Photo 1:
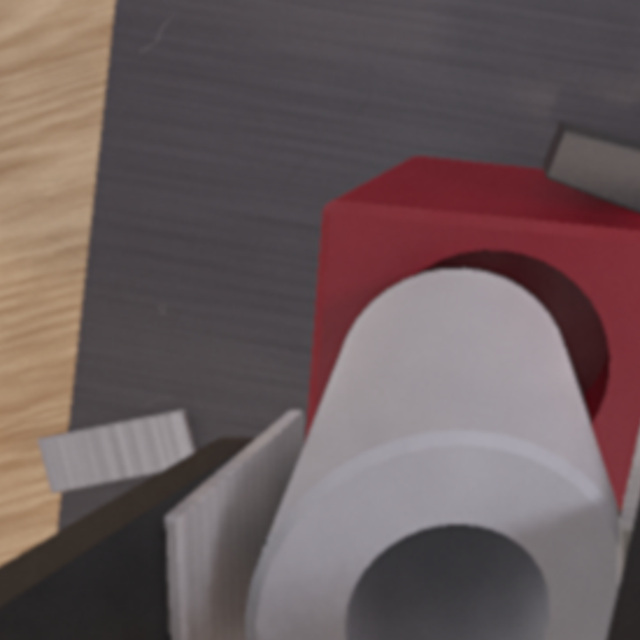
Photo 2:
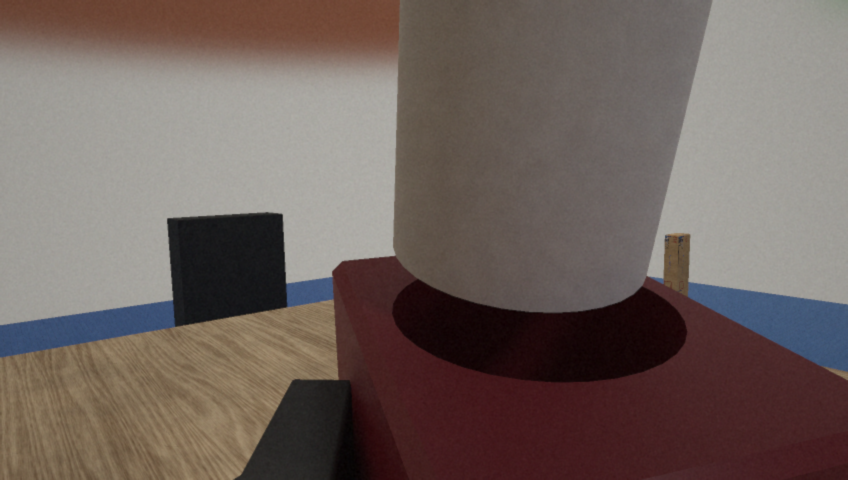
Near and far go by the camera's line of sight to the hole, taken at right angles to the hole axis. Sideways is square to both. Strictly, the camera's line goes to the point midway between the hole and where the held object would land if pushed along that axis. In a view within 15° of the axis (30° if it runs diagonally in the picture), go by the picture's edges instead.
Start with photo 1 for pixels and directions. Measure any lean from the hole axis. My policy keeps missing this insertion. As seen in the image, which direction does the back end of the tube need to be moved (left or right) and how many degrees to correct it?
Left, 6.9 degrees

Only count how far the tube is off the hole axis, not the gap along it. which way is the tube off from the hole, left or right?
left

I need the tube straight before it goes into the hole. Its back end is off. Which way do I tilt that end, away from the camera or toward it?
Away from the camera.

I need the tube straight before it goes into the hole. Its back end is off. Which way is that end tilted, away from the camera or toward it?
Toward the camera.

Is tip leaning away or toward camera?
away
